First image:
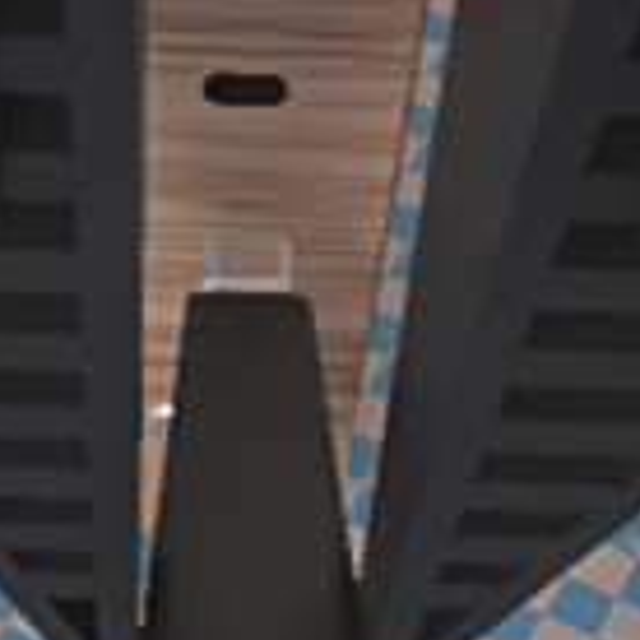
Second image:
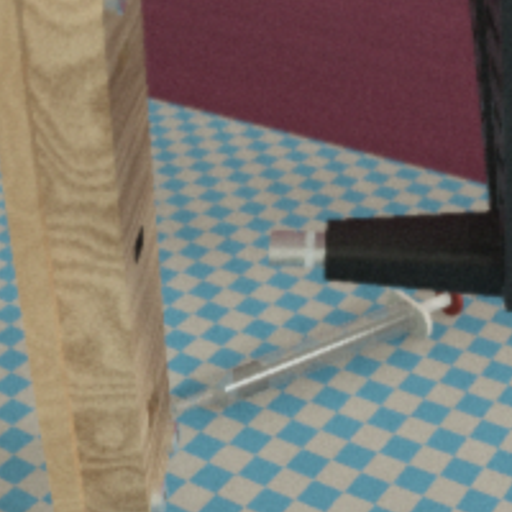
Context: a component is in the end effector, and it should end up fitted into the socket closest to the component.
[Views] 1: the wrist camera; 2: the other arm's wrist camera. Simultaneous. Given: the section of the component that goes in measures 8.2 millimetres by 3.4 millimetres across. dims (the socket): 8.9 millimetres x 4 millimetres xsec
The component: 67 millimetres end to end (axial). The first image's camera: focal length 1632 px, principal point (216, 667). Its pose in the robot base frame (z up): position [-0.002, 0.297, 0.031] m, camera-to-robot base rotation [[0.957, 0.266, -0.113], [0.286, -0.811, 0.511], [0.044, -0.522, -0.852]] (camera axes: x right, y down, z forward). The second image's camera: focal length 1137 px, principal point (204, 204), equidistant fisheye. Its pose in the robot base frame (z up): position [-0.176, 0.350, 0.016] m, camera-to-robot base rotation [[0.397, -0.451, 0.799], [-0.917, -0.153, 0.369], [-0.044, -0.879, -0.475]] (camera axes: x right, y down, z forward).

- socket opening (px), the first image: (245, 90)
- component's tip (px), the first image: (247, 245)
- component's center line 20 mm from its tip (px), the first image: (248, 410)
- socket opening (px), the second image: (139, 245)
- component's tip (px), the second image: (270, 248)
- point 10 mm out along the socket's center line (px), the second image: (199, 246)
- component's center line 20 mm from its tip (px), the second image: (393, 250)
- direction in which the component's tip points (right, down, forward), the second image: [-0.99, -0.02, 0.13]
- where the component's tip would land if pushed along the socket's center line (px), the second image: (139, 245)
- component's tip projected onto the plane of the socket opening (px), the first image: (245, 90)
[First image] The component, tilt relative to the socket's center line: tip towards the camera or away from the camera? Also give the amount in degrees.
0°
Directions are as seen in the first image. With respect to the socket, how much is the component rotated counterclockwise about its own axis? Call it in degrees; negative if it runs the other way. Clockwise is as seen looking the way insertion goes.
0
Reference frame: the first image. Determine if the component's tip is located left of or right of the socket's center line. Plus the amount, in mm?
0.0 mm
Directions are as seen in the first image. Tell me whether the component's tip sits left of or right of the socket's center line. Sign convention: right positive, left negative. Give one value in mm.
0.0
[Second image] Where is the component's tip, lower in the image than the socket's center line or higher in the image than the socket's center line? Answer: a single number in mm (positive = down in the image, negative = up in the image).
0.0
